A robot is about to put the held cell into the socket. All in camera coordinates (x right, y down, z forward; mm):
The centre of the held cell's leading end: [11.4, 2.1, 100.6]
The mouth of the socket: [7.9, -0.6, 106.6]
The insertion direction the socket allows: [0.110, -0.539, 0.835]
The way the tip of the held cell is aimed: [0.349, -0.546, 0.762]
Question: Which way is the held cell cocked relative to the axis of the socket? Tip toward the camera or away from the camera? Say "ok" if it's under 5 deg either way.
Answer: ok
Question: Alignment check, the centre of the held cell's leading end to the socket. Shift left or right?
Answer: left
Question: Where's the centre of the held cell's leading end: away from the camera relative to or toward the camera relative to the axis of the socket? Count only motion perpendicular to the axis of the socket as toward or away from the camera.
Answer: toward
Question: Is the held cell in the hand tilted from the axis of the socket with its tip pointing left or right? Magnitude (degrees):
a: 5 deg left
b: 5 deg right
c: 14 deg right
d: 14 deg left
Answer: c
